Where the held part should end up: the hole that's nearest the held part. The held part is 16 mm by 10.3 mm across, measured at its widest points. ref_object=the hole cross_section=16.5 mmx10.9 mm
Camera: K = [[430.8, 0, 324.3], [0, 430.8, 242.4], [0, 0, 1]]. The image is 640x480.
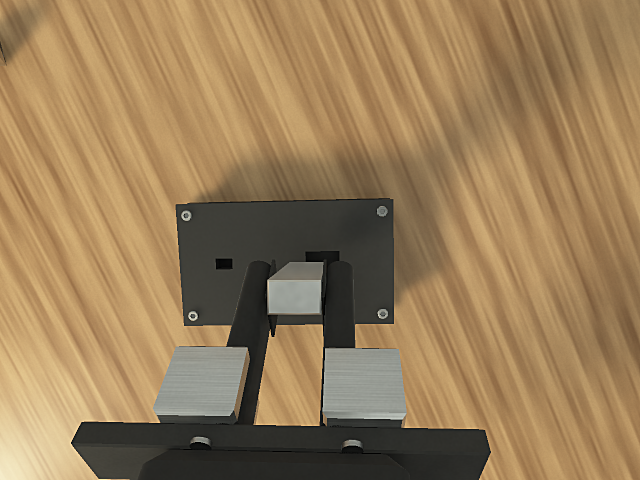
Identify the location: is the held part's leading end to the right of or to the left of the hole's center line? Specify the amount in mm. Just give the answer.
5.8 mm left
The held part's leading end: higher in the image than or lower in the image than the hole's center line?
Lower
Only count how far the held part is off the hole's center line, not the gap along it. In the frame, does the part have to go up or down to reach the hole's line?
It has to go up in the frame.
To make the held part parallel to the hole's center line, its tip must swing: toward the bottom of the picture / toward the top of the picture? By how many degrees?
5.6° up
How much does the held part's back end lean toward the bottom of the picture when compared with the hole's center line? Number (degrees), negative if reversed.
-5.6
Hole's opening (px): (322, 262)
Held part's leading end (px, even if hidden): (307, 273)
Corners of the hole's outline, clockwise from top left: (305, 251), (339, 250), (339, 272), (305, 273)
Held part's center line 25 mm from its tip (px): (304, 279)
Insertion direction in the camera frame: [0.04, -0.13, 0.99]
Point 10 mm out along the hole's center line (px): (321, 266)
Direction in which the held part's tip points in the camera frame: [0.02, -0.04, 1.00]
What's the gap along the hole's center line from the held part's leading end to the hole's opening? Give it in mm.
Hard to tell from nearly end-on: about 9 to 31 mm. A side view would settle it.
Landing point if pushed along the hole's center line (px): (310, 266)
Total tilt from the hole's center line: 5.8°
